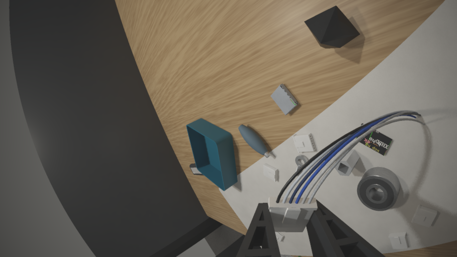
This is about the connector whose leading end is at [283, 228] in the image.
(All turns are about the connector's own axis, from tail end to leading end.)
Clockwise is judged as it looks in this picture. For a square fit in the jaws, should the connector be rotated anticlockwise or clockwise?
anticlockwise
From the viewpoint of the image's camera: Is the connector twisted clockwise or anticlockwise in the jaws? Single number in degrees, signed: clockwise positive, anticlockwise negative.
7
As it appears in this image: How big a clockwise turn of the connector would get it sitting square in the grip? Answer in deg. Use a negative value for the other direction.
-7
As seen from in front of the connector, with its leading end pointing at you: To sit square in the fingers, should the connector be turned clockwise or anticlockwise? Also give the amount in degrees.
7° clockwise
